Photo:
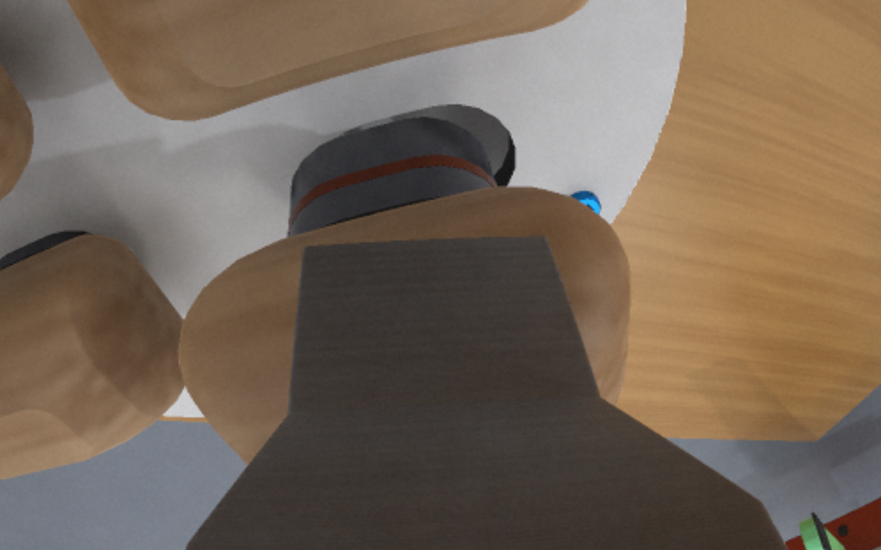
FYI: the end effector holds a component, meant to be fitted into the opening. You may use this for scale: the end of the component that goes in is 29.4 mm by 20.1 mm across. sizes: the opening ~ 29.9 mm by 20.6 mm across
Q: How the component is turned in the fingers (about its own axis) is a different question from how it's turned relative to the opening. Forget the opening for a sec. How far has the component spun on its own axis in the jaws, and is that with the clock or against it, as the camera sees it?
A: 13 degrees against the clock

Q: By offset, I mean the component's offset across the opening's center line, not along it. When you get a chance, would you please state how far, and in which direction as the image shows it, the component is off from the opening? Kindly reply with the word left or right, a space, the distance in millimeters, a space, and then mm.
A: left 4.1 mm
